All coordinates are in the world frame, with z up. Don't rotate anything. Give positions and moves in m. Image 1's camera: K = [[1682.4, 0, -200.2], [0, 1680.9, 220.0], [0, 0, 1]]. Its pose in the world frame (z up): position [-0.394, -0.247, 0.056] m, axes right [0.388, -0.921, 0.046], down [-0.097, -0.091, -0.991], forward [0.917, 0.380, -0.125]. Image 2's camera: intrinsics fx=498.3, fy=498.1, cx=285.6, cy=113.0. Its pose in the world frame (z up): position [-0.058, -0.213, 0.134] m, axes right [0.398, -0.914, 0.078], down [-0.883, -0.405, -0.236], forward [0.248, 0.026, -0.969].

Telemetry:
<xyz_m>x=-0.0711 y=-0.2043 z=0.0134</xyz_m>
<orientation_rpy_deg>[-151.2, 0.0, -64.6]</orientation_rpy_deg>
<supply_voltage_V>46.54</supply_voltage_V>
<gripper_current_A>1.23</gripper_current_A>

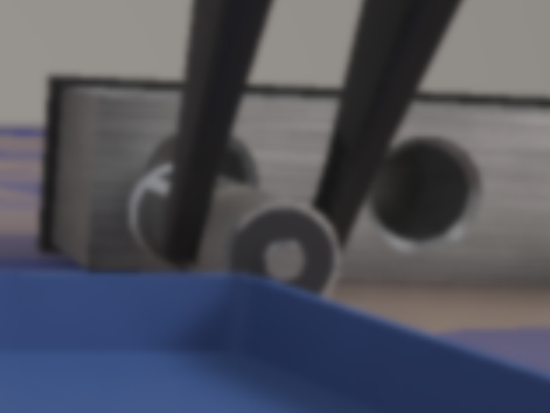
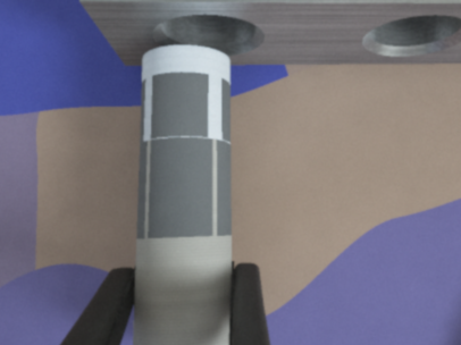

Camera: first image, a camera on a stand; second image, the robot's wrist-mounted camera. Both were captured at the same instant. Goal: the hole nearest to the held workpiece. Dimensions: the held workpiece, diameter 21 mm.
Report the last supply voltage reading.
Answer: 46.54 V
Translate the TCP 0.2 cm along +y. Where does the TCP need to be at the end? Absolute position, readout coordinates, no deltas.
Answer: x=-0.0711 y=-0.2023 z=0.0134
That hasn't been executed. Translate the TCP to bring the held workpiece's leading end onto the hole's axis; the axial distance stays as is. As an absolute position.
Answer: x=-0.0686 y=-0.2096 z=0.0192
